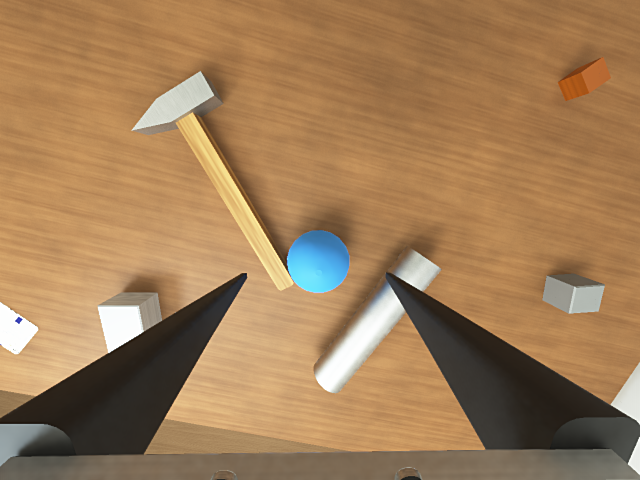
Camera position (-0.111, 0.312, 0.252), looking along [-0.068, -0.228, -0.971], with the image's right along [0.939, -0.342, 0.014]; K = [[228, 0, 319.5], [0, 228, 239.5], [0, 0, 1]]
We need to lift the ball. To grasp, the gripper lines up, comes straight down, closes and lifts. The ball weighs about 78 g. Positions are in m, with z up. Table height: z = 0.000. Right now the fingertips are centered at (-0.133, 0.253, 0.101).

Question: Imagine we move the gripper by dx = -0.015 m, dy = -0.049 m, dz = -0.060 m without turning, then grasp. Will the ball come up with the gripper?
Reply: No.
